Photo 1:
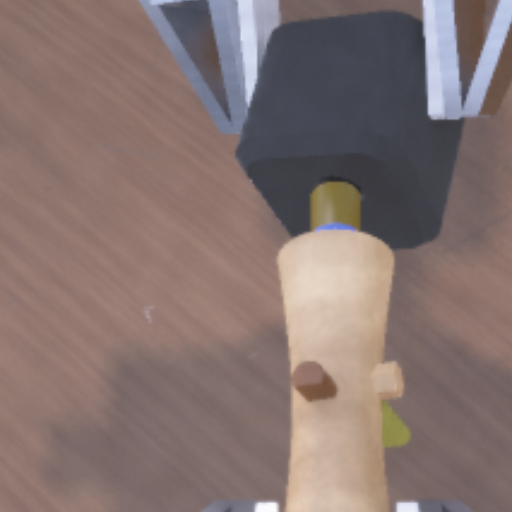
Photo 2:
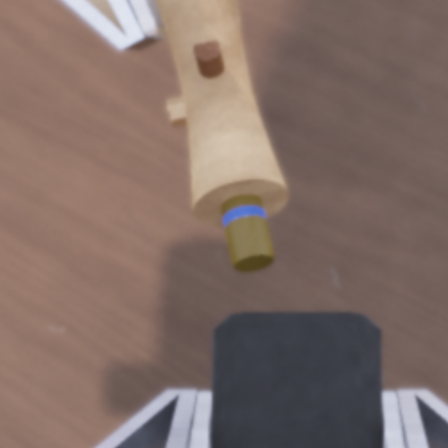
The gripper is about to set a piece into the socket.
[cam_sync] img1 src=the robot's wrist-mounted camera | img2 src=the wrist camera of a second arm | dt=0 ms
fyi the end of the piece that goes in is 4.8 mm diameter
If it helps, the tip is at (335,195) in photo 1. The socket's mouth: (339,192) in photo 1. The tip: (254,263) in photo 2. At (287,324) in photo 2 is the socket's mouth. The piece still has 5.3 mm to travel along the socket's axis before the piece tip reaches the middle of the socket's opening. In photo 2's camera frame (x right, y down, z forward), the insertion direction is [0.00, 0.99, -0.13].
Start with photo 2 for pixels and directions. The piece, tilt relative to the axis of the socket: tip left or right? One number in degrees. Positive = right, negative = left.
11.9

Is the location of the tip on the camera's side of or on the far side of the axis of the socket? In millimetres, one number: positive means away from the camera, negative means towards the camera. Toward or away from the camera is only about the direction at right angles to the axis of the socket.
-6.3

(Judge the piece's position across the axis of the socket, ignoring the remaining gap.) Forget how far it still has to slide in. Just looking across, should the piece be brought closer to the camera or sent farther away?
farther away
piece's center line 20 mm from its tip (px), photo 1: (336,385)
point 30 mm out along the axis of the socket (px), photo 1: (271,454)
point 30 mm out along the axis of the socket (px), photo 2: (287,85)
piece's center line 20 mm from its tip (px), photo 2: (220,104)
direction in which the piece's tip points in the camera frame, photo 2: [0.21, 0.96, -0.21]
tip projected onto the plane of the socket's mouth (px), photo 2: (253,310)
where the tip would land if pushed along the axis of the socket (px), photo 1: (347,149)
